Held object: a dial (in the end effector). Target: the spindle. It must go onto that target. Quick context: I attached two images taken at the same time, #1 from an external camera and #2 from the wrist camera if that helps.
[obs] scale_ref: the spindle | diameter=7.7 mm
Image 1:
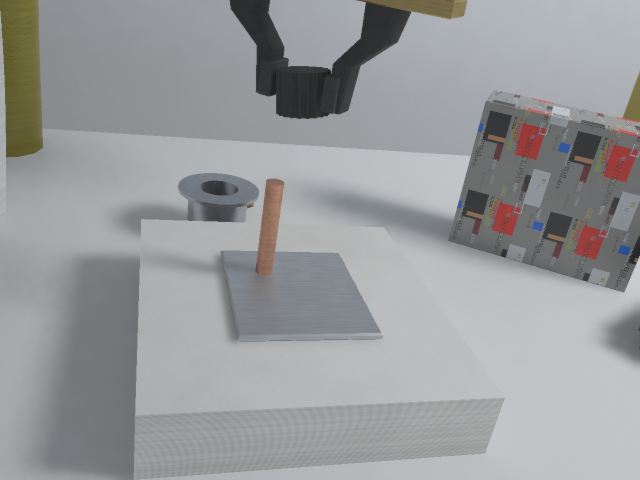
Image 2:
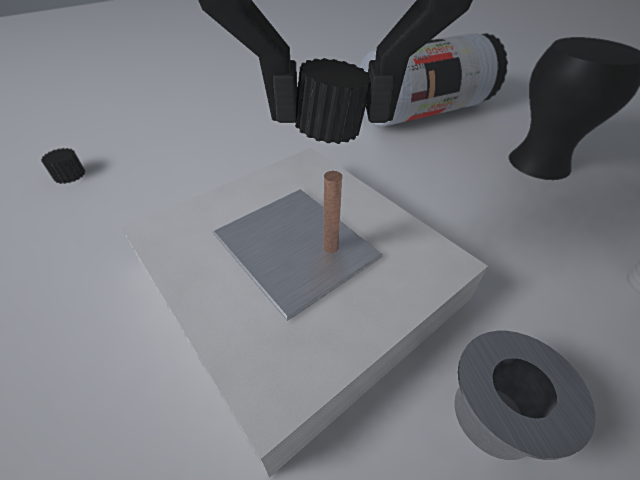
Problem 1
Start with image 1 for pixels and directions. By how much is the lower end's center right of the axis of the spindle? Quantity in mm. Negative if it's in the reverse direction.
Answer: 7.7

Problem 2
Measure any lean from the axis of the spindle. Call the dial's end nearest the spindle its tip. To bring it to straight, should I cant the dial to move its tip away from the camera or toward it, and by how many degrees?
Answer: Tip away from the camera, 4°

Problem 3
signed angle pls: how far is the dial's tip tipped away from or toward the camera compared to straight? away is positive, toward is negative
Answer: -4°

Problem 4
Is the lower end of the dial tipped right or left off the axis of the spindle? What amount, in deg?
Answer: right, 8°

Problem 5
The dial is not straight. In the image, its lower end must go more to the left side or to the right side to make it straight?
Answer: left

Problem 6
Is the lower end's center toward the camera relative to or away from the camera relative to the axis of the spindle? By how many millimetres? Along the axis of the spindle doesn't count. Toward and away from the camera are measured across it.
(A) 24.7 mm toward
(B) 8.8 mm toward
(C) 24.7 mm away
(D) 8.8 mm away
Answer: D

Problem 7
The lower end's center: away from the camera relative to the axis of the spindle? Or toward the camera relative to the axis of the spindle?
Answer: away
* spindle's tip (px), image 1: [275, 181]
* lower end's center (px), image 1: [303, 113]
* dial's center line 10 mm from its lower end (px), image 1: [303, 88]
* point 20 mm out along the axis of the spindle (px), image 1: [281, 136]
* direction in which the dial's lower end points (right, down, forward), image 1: [-0.02, 0.92, 0.39]
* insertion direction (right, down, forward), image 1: [-0.15, 0.89, 0.44]
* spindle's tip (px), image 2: [333, 176]
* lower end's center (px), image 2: [327, 126]
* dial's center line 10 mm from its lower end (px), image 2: [332, 97]
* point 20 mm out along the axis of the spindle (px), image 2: [334, 132]
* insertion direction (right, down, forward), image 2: [0.00, 0.70, 0.71]
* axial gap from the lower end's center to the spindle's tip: 28.3 mm
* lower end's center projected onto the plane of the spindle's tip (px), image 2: [326, 192]
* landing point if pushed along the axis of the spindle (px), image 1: [294, 177]
